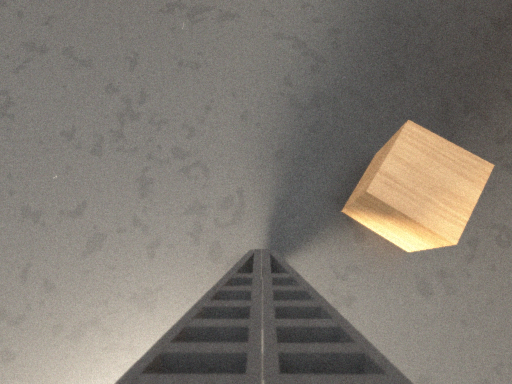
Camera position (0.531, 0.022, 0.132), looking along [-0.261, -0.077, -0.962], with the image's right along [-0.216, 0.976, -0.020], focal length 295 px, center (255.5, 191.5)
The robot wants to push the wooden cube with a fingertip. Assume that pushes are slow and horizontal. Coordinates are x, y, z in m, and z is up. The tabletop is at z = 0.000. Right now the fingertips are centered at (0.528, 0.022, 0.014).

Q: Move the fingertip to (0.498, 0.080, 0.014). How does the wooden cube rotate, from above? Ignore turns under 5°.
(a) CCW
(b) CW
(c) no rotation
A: a

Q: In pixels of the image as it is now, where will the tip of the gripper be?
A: (420, 225)

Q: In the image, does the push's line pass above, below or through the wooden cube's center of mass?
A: Below it

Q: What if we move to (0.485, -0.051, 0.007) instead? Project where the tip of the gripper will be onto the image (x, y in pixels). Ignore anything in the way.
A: (128, 141)

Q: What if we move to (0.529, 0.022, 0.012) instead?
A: (261, 270)
